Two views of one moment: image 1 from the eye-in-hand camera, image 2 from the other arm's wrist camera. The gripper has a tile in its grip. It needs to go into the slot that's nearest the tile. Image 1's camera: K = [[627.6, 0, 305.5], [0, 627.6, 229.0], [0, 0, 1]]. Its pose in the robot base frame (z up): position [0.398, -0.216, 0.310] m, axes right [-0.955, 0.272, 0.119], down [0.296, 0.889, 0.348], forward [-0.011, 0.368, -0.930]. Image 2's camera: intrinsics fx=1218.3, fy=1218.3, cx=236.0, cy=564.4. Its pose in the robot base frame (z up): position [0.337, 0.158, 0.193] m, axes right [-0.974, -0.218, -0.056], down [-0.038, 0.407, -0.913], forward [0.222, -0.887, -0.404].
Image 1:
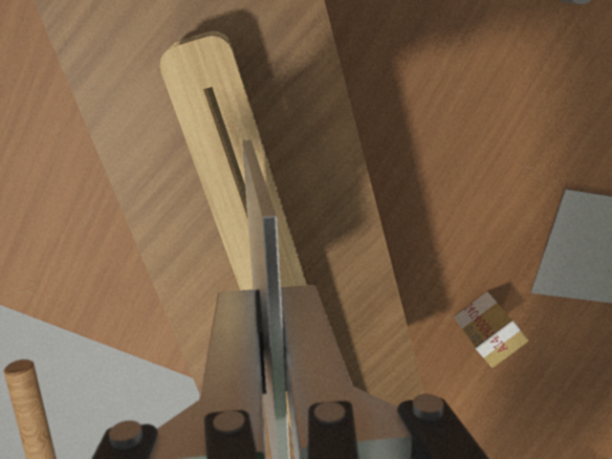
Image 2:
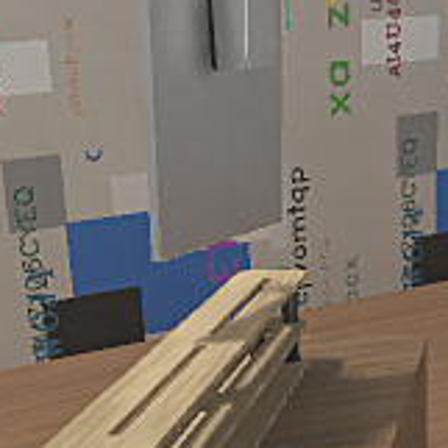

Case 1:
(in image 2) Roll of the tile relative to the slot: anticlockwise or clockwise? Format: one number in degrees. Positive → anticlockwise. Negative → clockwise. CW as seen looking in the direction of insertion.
-14

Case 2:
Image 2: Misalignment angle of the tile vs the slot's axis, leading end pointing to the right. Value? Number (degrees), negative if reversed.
-2

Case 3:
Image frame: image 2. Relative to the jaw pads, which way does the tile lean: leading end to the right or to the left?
Left

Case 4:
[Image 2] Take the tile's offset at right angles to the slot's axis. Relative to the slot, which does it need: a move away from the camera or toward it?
away

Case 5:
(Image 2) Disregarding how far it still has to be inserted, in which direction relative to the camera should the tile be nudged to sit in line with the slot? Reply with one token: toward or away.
away
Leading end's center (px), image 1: (254, 255)
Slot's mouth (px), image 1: (243, 194)
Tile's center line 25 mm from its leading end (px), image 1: (261, 292)
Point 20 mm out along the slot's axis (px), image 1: (245, 215)
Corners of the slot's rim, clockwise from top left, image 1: (203, 89), (212, 86), (279, 286), (271, 289)
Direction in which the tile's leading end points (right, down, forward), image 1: [-0.15, -0.33, 0.93]
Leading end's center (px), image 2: (223, 240)
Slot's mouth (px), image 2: (243, 303)
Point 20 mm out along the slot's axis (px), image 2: (239, 226)
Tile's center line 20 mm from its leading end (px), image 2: (220, 156)
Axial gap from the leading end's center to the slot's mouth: 18.7 mm
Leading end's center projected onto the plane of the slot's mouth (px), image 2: (227, 314)
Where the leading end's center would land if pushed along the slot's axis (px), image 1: (252, 232)
